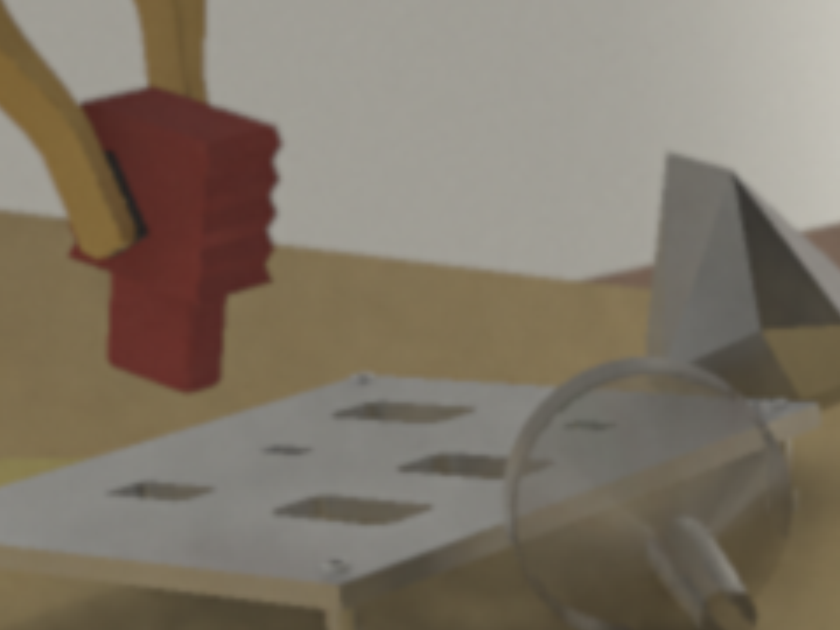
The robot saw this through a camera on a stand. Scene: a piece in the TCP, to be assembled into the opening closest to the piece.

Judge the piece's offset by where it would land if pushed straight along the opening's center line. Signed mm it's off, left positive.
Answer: -3.0 mm
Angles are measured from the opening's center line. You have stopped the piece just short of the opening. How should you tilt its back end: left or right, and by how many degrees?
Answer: Left, 11°
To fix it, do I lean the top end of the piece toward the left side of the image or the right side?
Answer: Left side
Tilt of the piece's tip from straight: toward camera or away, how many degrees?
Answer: Away, 11°
